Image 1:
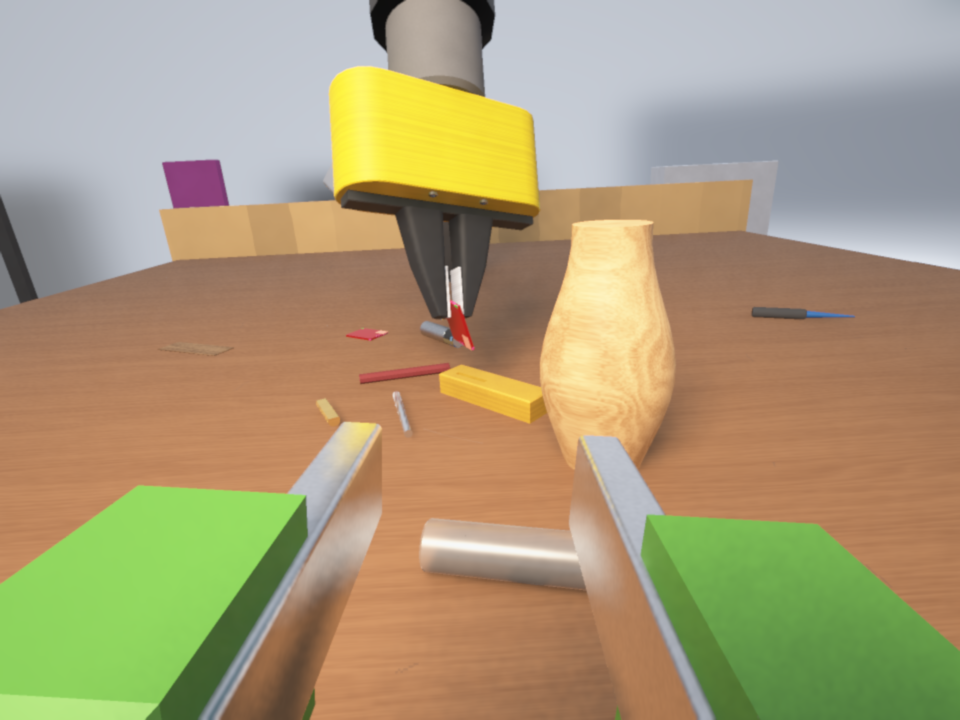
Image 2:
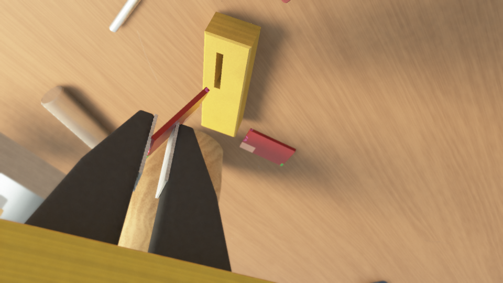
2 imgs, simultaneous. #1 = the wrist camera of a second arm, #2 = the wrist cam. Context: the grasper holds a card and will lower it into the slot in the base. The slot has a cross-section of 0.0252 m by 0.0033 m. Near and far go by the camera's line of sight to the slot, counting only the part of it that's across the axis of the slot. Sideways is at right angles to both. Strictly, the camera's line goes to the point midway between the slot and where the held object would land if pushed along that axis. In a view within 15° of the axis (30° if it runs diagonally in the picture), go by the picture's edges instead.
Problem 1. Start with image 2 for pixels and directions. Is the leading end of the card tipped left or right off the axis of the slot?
Right
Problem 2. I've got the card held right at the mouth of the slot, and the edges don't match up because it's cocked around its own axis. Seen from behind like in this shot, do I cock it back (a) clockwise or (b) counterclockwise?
b
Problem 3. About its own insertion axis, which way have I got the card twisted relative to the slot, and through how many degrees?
Clockwise, through 18 degrees.
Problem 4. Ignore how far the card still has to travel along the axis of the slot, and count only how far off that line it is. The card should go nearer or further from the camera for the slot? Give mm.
Further, 4.3 mm.
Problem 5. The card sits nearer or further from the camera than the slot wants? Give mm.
Nearer, 4.3 mm.
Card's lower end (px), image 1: (464, 344)
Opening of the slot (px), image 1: (471, 377)
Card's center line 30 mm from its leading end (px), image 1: (450, 303)
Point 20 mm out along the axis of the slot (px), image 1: (469, 348)
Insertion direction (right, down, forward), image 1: [0.05, 0.94, 0.35]
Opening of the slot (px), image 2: (218, 71)
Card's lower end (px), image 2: (200, 100)
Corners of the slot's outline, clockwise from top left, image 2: (216, 52), (223, 54), (220, 89), (213, 87)
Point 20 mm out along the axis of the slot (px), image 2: (202, 103)
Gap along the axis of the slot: 21.9 mm
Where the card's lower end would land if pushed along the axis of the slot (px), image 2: (218, 65)
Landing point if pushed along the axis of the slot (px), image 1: (465, 375)
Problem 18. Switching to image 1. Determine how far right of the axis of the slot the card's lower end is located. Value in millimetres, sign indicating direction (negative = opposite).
-3.3
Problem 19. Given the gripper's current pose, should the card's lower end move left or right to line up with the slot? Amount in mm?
Right, 3.3 mm
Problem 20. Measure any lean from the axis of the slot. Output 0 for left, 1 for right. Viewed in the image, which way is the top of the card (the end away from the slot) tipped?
0
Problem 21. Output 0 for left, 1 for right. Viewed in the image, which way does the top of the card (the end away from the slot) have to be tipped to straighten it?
1
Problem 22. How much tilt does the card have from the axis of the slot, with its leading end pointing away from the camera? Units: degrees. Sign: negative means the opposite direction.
12
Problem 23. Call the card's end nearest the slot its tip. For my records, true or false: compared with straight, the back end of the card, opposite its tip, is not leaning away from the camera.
True
